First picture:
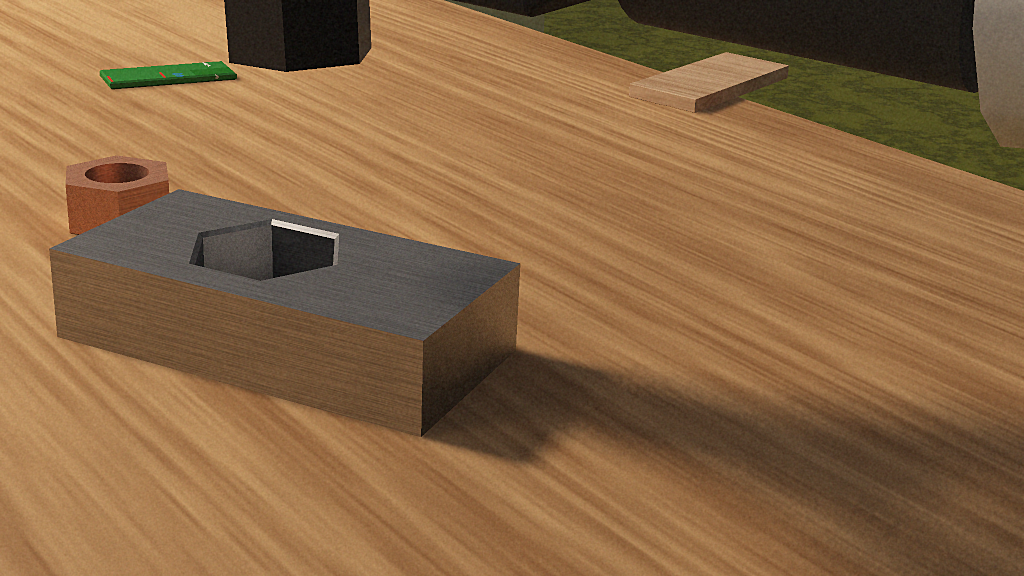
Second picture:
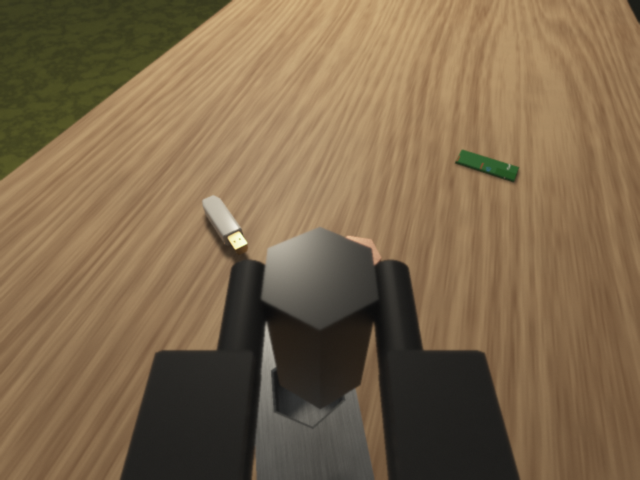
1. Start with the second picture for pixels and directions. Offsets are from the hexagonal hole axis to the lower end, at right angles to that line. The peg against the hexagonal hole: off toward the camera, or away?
toward the camera
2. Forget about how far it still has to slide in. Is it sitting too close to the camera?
Yes
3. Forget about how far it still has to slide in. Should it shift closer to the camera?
No
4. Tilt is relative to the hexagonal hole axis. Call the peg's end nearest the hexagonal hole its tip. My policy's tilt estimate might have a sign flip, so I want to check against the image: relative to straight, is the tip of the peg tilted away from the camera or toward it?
The tip is tilted toward the camera.
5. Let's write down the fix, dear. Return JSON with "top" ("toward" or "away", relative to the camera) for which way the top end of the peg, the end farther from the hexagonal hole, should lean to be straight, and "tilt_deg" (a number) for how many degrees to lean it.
{"top": "toward", "tilt_deg": 3.4}
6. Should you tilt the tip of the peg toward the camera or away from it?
away
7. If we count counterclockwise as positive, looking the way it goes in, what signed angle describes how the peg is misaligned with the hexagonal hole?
-8.9°
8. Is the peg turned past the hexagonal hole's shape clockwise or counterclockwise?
clockwise
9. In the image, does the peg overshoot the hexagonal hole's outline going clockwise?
Yes.
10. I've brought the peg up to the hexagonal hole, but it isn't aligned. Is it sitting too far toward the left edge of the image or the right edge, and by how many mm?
The right edge, 5.5 mm
